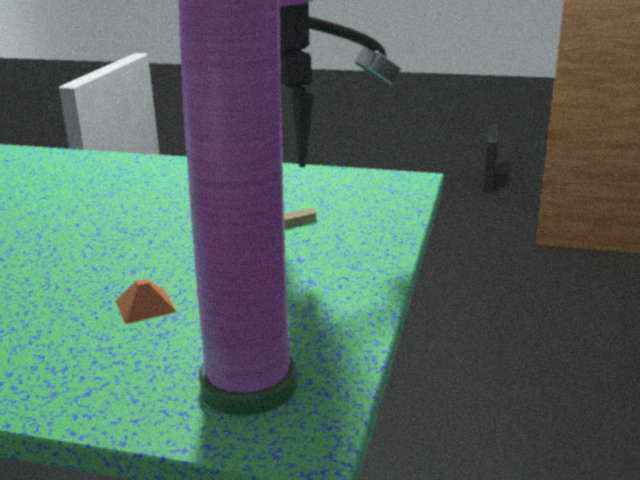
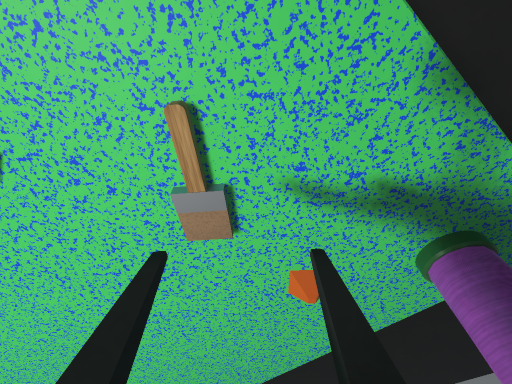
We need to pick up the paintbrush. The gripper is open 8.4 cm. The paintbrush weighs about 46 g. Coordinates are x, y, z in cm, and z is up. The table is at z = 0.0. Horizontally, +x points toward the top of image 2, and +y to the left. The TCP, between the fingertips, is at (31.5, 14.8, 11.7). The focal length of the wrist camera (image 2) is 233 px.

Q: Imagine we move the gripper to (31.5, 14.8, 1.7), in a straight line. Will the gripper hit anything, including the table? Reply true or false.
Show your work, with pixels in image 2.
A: Path of the gripper's tip: (238, 252) to (243, 167)
Height above the table: 11.7 cm to 1.7 cm
Nothing is in the way.
Answer: false
